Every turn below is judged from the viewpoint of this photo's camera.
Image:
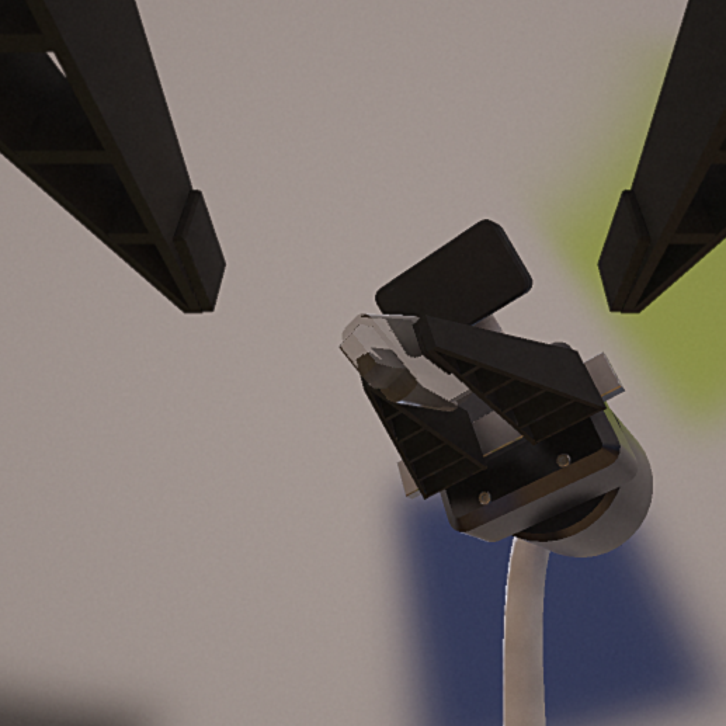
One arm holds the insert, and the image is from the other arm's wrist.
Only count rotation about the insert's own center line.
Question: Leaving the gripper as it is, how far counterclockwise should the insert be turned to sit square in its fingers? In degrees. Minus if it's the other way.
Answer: -13

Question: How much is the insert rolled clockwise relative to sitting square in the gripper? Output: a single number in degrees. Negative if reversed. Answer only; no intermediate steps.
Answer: -13
